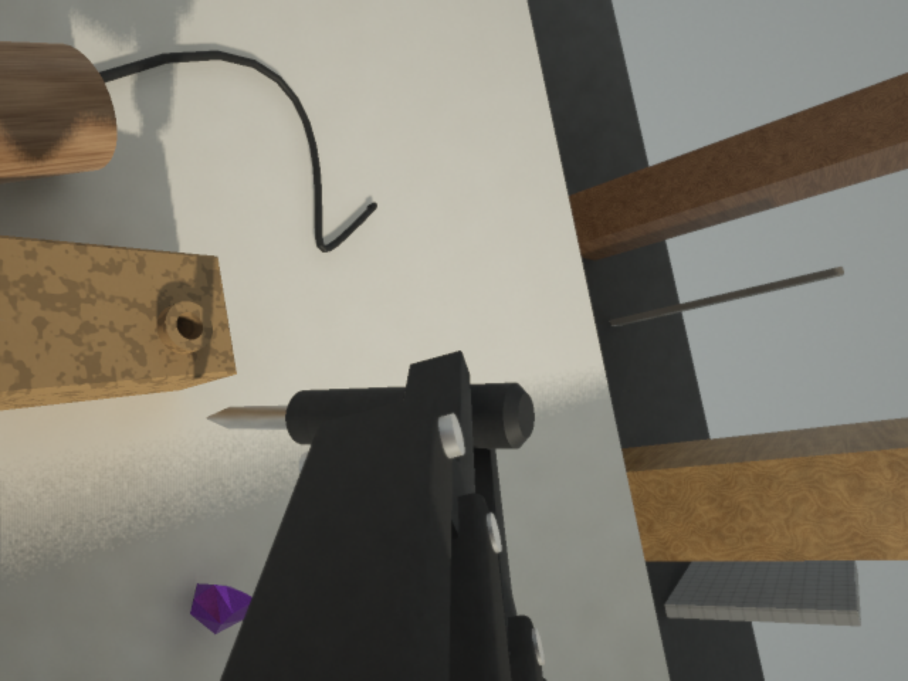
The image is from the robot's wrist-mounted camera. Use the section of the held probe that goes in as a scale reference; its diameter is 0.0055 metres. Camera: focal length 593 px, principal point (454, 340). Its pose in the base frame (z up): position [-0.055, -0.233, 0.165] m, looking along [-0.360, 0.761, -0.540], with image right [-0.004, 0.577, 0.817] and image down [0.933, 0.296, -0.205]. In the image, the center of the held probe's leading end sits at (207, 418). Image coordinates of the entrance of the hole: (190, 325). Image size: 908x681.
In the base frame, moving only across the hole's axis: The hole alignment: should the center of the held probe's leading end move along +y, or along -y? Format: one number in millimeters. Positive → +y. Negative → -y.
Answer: -8.6
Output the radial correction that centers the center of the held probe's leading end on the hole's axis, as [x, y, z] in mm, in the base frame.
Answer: [-21.7, -8.6, 0.0]
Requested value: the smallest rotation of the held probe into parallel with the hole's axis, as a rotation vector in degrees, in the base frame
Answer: [8, -6, 0]
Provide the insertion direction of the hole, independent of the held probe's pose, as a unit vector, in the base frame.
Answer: [0.00, 0.00, -1.00]
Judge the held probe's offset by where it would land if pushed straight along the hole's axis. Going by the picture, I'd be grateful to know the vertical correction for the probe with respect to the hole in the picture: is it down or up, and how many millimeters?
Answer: Up, 23.0 mm
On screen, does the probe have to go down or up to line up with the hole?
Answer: Up
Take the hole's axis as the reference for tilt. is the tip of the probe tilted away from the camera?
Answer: no
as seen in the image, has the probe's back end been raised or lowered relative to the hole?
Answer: it's been lowered.
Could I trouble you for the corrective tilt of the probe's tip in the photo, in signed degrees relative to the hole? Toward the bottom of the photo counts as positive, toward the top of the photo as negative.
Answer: +9°
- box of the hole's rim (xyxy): [176, 312, 202, 339]
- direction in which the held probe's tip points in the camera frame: [-0.88, 0.07, 0.47]
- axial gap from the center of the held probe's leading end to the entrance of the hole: 0.2 mm
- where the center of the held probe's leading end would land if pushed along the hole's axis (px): (207, 418)
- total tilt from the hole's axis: 10°
